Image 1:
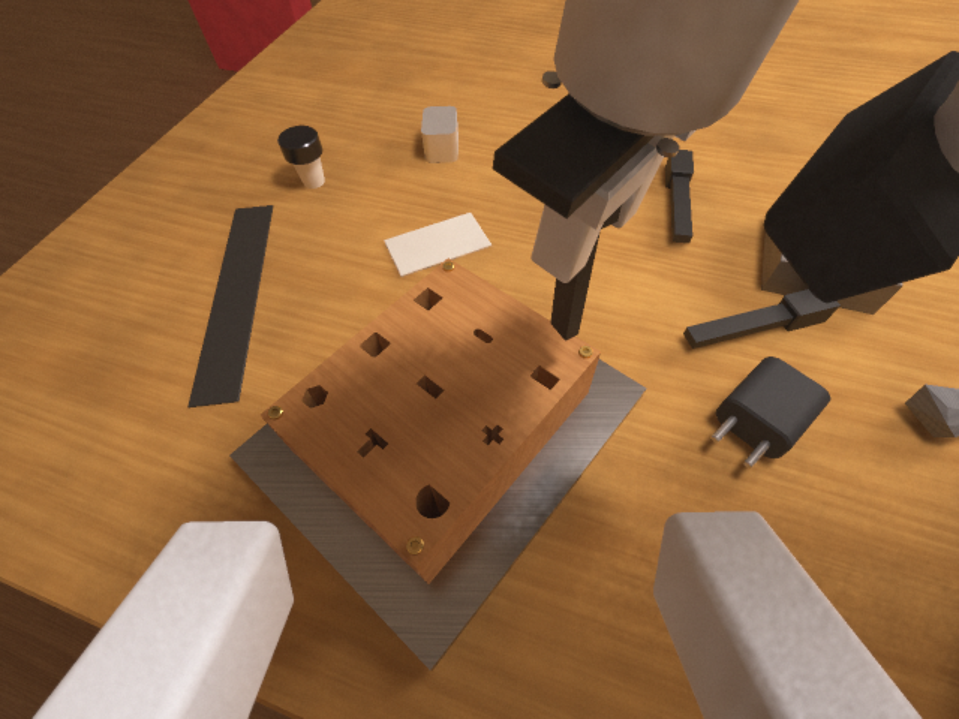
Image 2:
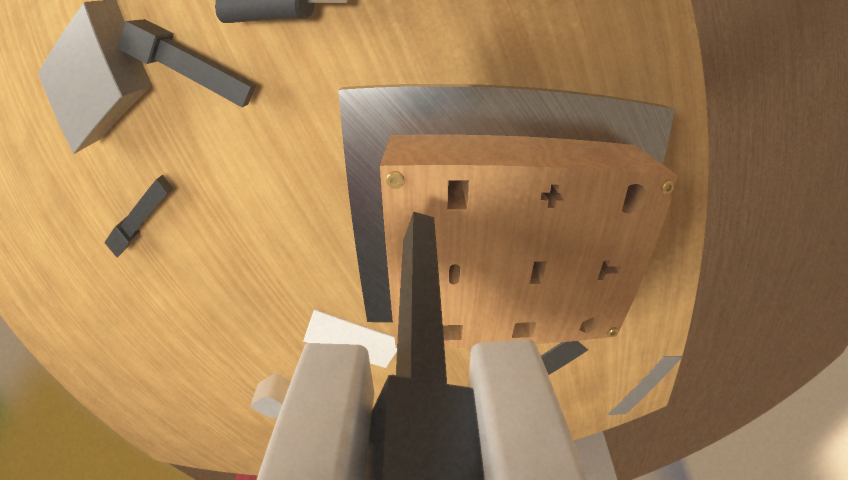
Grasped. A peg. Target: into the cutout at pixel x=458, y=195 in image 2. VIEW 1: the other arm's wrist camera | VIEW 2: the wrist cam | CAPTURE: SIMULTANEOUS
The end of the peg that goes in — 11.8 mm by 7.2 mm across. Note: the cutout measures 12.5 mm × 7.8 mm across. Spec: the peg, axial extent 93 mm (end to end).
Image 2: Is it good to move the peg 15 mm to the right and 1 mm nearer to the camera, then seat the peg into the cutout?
No. Roll the peg 19° anticlockwise, as seen from its tail end. Then make that move, and push it straight in.
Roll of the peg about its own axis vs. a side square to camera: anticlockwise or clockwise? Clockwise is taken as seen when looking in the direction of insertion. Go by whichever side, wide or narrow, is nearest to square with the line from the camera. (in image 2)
Clockwise
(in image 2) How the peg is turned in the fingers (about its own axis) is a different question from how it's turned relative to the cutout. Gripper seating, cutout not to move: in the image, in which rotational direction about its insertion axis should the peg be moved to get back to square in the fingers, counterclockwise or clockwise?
Counterclockwise
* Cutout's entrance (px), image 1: (544, 377)
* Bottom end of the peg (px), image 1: (564, 328)
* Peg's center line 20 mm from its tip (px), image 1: (568, 301)
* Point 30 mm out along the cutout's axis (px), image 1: (550, 341)
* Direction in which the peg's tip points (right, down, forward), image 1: [0.05, 0.53, 0.84]
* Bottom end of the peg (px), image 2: (418, 229)
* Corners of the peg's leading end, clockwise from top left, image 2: (413, 211), (434, 217), (422, 245), (403, 240)
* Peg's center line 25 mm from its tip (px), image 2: (418, 275)
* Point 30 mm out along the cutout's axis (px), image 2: (465, 237)
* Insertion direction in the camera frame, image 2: [0.00, -0.53, 0.85]
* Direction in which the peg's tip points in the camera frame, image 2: [-0.02, -0.53, 0.85]
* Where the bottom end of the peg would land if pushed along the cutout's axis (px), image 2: (419, 200)
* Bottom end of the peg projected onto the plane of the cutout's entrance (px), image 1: (559, 355)
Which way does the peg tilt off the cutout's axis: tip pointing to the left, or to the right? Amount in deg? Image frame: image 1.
1° right
